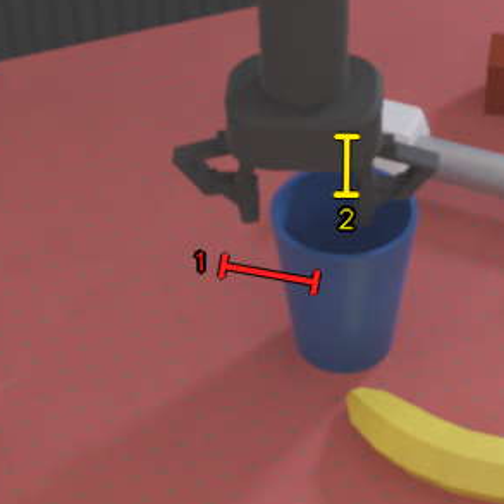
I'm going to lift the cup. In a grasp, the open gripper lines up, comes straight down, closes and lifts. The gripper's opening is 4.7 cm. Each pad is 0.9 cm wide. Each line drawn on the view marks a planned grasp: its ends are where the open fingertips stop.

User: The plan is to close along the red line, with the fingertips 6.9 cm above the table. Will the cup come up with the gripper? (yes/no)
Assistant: no
